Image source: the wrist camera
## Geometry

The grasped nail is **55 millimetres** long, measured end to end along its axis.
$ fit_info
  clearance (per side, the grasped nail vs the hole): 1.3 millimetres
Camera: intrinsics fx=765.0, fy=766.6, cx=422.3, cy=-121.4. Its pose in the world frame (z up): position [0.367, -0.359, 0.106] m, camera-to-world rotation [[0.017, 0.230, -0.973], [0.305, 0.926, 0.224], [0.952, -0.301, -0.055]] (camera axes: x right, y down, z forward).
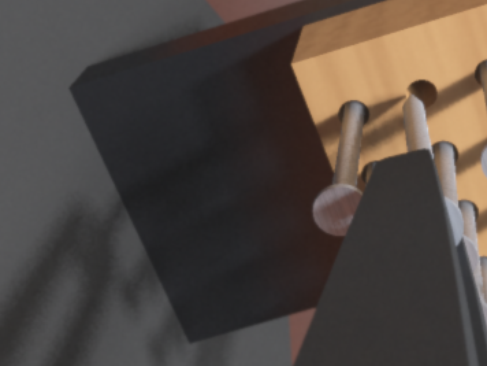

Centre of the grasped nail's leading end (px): (410, 95)
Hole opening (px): (421, 94)
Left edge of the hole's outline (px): (405, 94)
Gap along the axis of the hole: 1.1 mm
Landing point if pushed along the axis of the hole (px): (410, 93)
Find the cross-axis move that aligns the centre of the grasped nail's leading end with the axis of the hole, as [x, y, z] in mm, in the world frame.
[0.0, 1.0, 2.4]
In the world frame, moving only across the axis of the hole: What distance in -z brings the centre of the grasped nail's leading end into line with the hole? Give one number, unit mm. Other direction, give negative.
-2.4
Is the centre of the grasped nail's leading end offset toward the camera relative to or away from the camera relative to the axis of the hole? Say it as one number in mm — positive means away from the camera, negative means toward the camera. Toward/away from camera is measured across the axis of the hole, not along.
-0.3
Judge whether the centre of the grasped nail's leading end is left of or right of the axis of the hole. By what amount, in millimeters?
2.6 mm left
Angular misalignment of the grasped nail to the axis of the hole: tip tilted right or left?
Left
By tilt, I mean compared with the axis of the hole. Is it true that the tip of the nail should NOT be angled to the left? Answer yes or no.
yes
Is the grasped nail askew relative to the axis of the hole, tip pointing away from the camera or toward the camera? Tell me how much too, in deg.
5.9° away
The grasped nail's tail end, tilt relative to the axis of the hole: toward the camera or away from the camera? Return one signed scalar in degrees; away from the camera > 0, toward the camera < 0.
-5.9
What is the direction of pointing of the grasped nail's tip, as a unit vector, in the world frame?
[-0.99, 0.08, -0.09]
